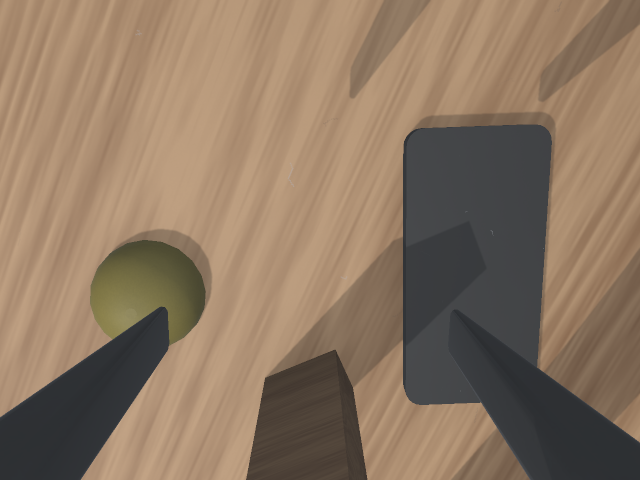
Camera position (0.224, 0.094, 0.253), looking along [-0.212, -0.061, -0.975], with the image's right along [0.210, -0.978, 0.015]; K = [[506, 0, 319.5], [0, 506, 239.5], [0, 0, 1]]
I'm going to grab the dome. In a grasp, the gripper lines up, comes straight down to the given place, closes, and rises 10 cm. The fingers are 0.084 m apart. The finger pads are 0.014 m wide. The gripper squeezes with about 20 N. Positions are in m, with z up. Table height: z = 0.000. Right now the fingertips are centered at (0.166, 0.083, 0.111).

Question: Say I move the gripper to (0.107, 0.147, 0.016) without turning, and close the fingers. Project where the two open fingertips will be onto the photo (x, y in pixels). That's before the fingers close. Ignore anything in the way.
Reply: (75, 337) and (244, 338)

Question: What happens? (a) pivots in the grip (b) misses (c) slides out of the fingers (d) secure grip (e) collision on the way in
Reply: c

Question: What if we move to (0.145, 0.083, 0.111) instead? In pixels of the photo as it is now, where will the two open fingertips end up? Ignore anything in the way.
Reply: (158, 390) and (431, 392)

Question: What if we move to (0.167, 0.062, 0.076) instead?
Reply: (252, 298) and (479, 300)
